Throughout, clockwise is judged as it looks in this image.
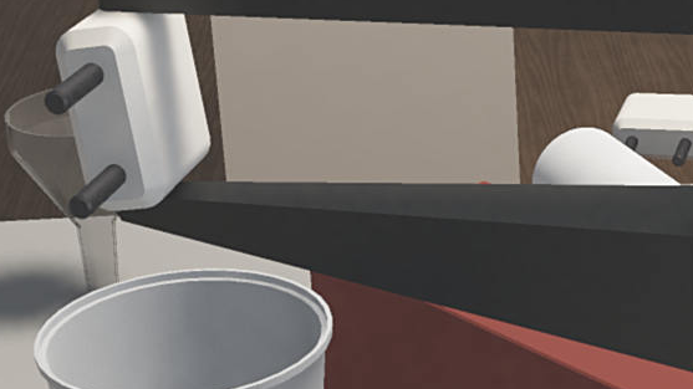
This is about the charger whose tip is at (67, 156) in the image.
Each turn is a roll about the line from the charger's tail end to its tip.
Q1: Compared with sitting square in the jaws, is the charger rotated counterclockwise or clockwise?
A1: Counterclockwise

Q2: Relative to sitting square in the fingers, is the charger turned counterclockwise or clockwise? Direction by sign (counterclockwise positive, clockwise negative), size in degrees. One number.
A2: 8
